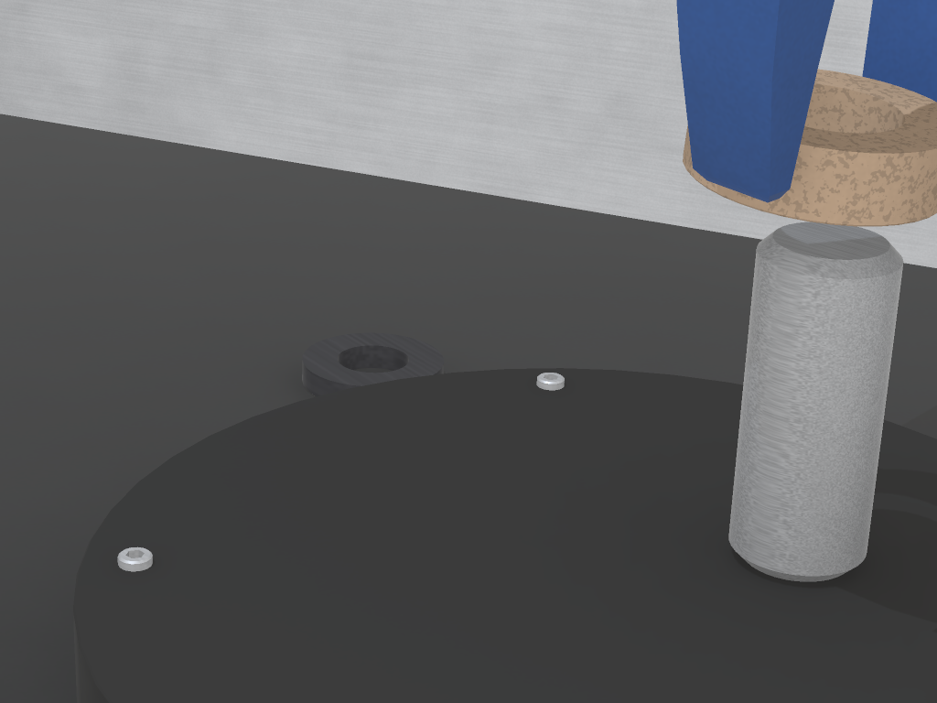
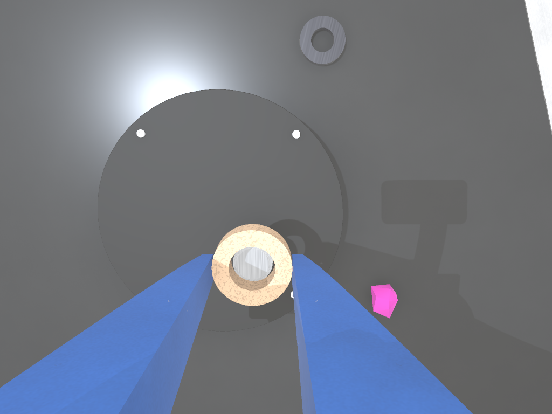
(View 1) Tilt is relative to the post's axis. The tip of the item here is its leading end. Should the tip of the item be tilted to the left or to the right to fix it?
The tip should be tilted to the right.
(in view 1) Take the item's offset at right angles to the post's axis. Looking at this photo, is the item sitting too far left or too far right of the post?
It's sitting too far left.
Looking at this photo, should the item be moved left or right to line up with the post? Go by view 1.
It should be moved right.
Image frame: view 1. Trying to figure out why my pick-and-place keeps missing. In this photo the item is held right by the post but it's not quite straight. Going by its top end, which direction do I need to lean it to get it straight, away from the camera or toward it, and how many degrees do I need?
Away from the camera, 2°
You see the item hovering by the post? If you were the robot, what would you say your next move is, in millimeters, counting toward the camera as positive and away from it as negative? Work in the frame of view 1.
+2.9 mm
